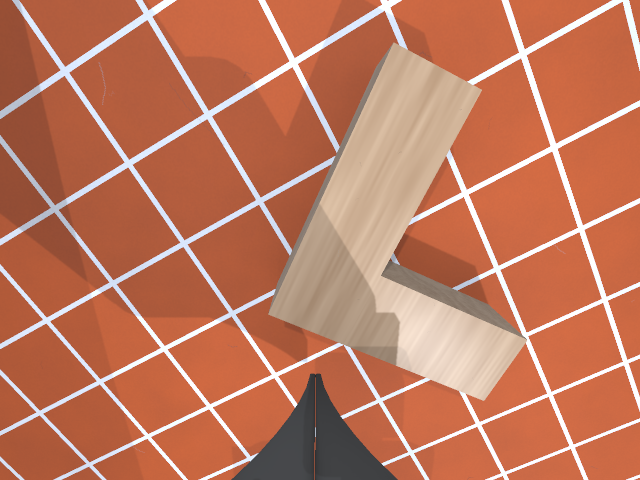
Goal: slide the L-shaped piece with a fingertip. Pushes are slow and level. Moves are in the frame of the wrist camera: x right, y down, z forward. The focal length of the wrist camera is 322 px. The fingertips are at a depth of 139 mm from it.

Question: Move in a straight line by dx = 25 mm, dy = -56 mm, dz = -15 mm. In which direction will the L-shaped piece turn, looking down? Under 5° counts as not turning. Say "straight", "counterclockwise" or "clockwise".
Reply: straight

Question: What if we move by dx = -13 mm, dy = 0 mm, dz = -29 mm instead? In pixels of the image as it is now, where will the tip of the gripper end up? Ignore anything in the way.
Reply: [275, 422]

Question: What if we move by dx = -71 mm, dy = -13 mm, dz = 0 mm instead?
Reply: [151, 355]

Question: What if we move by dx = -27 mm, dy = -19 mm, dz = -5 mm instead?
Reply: [249, 345]
